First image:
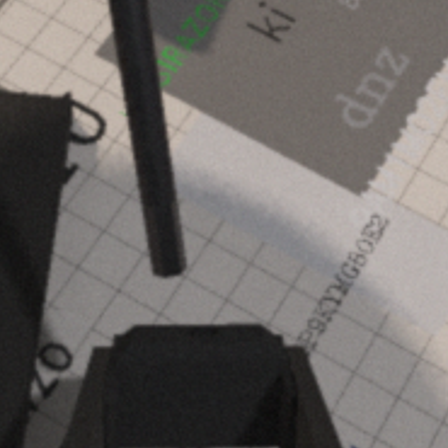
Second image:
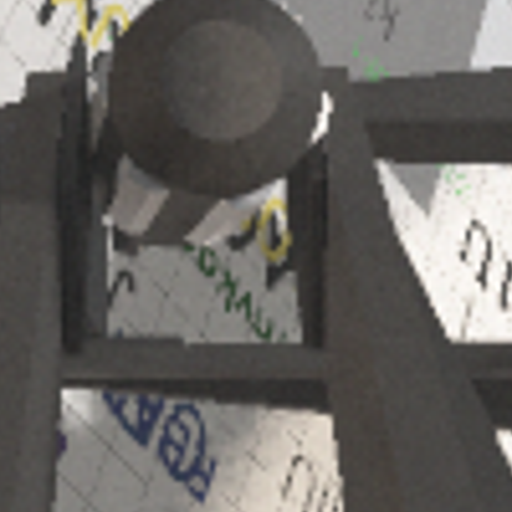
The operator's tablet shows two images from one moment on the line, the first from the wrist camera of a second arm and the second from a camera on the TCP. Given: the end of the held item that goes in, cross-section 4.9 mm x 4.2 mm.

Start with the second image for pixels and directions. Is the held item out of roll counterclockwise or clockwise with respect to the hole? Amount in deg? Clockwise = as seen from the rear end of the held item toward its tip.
Unclear from this view: probably between 9.0° clockwise and 20.0° counterclockwise. I'd look again from closer, or from another side.

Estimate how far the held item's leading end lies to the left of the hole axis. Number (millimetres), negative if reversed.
-10.9

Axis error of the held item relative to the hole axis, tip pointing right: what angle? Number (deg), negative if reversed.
-4.5

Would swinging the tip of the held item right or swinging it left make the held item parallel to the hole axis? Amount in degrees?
4.5° right

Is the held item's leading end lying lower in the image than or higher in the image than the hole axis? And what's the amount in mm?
4.4 mm lower

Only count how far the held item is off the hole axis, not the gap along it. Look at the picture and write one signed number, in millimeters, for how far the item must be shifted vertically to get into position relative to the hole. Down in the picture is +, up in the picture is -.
-4.4 mm

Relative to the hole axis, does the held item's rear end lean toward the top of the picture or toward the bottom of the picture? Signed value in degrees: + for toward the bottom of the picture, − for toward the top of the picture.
7.6

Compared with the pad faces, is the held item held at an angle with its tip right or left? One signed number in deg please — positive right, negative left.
-4.4

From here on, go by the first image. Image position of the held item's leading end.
(170, 273)

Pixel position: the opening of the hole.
(203, 331)

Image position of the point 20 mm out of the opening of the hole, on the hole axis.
(203, 198)

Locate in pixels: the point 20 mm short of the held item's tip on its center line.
(147, 123)

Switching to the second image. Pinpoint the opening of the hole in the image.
(37, 221)

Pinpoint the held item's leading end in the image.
(129, 236)

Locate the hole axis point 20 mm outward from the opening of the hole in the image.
(25, 176)

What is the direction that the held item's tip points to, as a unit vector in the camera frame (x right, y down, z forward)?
[-0.09, 0.16, 0.98]

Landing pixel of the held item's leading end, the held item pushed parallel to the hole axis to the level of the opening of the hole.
(132, 259)

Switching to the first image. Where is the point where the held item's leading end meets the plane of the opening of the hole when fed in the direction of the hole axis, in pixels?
(171, 354)

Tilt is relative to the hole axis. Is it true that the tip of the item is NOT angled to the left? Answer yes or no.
yes

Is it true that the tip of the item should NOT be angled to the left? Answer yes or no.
no
